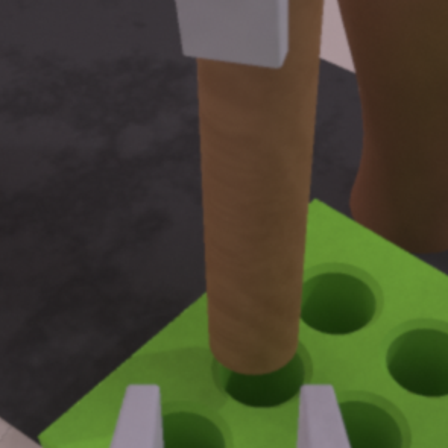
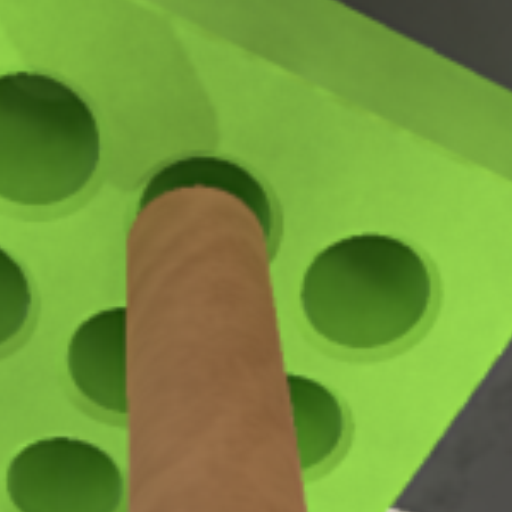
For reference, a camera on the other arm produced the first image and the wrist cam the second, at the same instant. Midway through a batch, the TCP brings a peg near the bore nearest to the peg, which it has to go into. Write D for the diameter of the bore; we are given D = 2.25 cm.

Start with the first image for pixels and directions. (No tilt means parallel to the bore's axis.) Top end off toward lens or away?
away
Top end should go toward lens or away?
toward
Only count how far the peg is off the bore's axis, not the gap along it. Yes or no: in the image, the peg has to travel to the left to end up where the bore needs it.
No
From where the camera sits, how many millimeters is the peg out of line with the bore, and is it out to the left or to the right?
2.2 mm, to the left
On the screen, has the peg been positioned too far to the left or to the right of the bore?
It has been positioned too far to the left.
